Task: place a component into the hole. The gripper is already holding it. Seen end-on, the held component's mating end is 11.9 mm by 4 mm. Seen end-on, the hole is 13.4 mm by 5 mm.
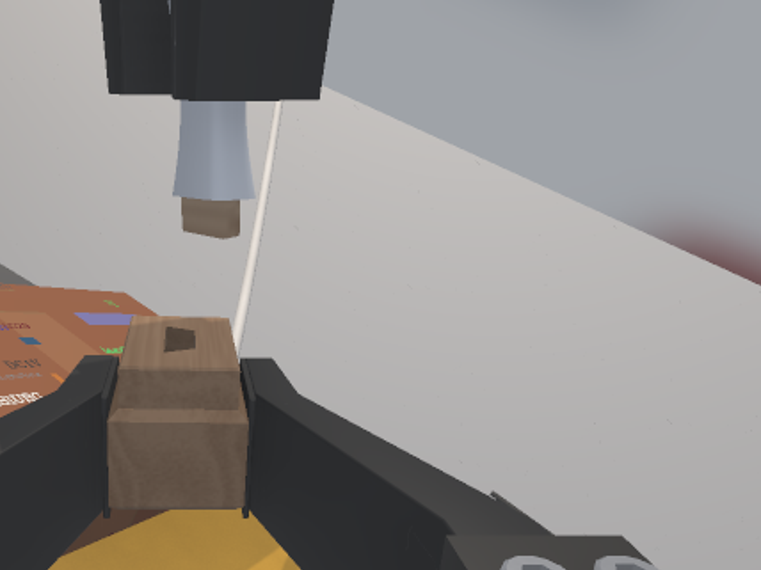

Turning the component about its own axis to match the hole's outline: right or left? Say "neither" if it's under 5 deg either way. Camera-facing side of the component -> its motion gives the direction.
left
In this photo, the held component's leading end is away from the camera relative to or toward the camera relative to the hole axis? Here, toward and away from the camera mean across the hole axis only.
toward
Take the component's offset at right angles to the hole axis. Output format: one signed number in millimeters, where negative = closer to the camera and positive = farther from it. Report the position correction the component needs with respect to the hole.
1.5
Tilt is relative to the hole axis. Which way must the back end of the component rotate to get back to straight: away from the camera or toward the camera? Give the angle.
Toward the camera, 3°
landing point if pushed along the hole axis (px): (209, 342)
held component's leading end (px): (213, 234)
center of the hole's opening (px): (180, 338)
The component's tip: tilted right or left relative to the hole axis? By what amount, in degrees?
right, 2 deg
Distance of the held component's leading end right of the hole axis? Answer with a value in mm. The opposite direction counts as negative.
4.8
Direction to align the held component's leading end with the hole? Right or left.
left
